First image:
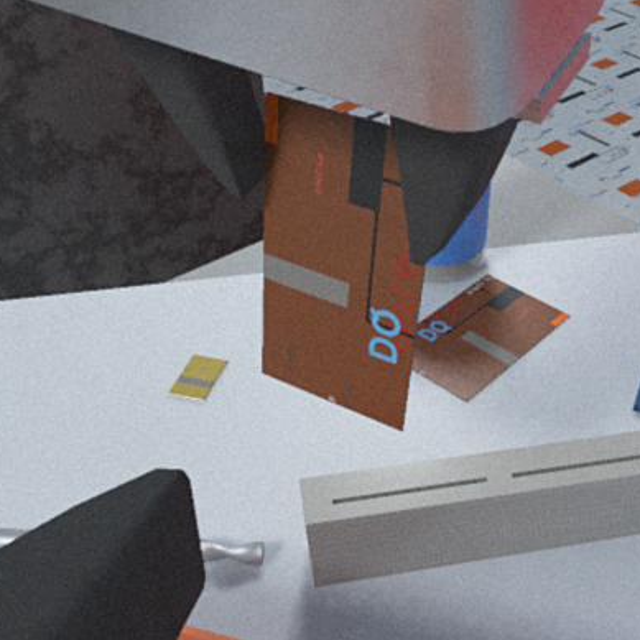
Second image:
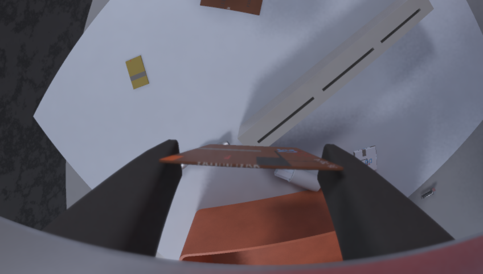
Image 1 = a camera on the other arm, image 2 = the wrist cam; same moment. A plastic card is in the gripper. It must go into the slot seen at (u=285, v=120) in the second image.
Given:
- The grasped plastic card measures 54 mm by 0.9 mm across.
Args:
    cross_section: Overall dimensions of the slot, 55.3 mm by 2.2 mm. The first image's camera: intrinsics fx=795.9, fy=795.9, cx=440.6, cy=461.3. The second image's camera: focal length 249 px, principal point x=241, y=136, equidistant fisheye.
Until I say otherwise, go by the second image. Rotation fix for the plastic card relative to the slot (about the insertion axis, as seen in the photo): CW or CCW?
CCW
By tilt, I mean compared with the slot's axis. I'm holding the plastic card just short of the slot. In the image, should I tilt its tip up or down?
Up
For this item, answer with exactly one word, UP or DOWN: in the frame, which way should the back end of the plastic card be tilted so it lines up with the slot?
DOWN
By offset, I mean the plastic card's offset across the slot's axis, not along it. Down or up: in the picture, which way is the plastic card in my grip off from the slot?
down
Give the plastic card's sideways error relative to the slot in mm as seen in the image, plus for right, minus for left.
-24.9 mm
